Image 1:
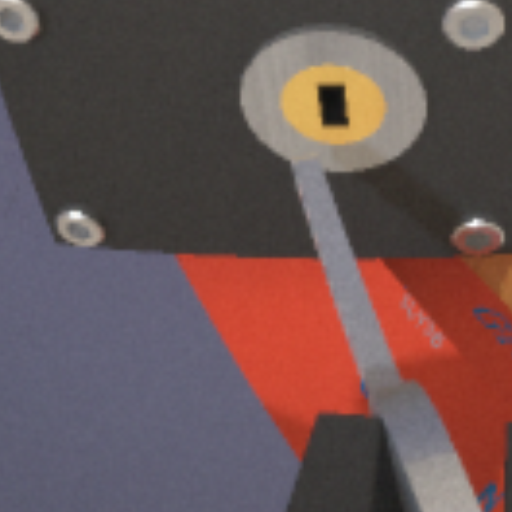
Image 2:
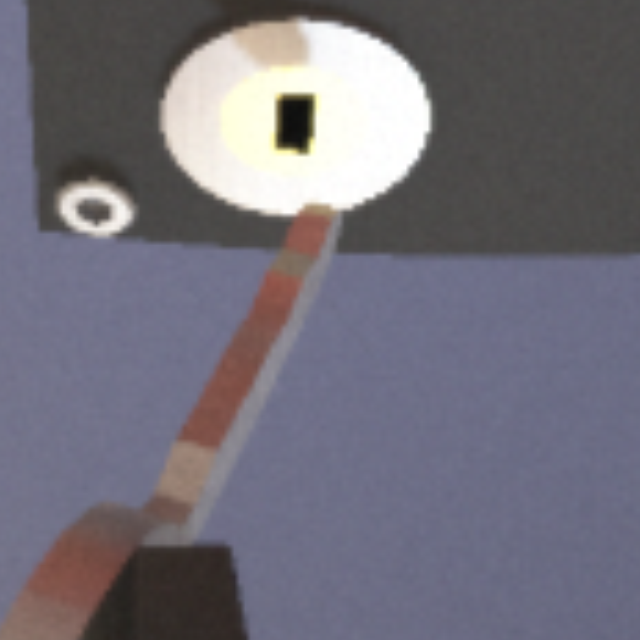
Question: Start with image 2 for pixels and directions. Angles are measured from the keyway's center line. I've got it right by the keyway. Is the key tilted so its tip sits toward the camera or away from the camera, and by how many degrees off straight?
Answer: Tip away from the camera, 2°
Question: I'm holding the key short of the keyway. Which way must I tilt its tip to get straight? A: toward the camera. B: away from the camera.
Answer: A
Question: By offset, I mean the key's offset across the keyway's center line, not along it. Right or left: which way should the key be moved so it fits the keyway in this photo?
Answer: left
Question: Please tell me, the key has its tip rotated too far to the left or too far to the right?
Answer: Too far to the right.
